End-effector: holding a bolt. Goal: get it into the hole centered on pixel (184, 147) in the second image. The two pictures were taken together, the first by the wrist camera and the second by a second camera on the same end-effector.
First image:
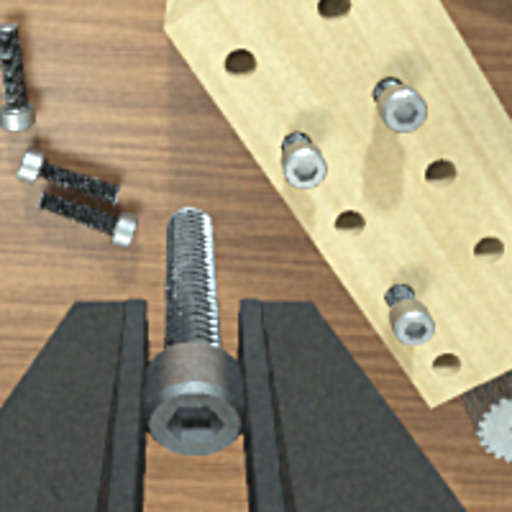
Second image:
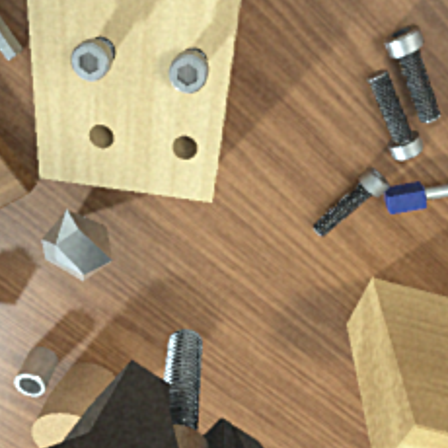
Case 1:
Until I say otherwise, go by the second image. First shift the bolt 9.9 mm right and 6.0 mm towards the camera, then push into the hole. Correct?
Not yet. That move goes the wrong way. Swing the bolt's rear end 2° left and 6° away from the camera, pivoting on its tip. Shift the bolt 9.9 mm left and 6.0 mm towards the camera. Then guide it straight in.

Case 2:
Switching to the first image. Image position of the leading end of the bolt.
[189, 225]

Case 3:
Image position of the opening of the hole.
[240, 64]

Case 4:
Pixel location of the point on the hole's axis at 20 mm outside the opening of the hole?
[248, 98]

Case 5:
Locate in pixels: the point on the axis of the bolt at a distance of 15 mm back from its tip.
[192, 317]

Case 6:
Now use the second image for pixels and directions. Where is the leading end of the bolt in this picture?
[185, 341]

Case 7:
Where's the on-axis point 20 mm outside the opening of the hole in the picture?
[174, 180]

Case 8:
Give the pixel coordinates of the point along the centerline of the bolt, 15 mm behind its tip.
[179, 406]

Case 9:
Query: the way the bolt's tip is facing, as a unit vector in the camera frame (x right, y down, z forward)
[0.08, -0.43, 0.90]

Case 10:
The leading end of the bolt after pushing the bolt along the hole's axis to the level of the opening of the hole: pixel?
[214, 174]

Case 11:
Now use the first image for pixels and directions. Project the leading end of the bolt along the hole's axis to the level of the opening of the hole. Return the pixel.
[188, 61]

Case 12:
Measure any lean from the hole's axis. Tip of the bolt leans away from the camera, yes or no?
No

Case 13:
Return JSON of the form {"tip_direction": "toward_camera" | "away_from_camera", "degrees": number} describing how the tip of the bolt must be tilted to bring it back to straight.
{"tip_direction": "away_from_camera", "degrees": 7}
